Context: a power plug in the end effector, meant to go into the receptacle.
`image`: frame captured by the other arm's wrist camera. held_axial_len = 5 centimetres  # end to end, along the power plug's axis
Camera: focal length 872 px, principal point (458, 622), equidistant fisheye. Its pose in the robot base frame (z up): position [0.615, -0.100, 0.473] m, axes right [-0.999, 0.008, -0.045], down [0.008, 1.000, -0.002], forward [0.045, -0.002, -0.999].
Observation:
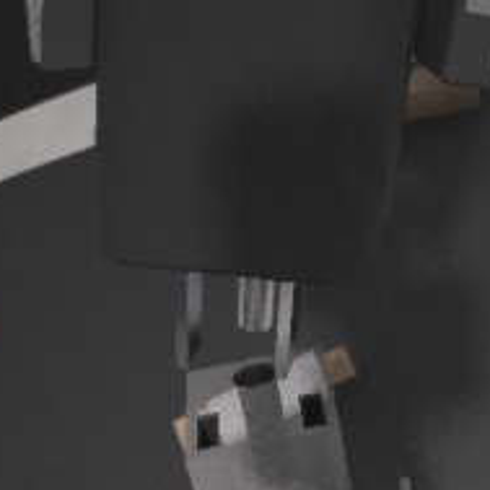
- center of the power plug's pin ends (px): (245, 344)
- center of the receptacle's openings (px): (257, 398)
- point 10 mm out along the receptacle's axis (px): (243, 327)
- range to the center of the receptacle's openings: 10.9 cm
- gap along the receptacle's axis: 1.9 mm
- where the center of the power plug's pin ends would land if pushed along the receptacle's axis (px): (247, 357)
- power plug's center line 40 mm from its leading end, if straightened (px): (191, 49)
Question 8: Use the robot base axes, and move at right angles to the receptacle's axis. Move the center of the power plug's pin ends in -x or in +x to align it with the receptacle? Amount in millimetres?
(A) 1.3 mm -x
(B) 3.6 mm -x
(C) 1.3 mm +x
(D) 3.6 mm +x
B
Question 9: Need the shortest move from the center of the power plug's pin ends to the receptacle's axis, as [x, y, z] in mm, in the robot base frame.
[-3.6, 7.8, 7.1]
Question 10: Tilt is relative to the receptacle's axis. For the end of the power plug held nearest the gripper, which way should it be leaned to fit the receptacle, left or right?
left
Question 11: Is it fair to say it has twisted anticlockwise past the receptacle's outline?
No
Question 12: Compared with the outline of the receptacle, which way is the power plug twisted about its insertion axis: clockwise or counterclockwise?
It's twisted clockwise.
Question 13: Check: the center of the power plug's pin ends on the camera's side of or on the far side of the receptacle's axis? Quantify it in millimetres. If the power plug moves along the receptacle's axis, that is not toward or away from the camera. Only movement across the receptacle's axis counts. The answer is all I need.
far side, 11.1 mm
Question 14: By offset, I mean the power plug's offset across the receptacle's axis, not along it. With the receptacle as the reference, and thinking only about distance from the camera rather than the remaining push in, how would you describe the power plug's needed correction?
Closer to the camera
